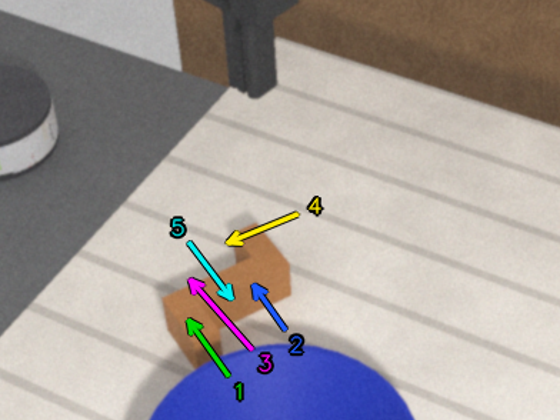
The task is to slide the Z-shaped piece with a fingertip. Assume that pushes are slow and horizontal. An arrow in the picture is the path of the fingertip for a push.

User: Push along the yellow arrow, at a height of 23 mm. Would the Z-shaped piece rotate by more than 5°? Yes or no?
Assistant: Yes

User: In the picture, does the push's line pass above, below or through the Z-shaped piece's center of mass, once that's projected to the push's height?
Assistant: Above it

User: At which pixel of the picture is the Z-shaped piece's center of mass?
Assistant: (228, 296)

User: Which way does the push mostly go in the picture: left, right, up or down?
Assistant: left

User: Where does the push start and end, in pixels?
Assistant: From (296, 214) to (228, 242)
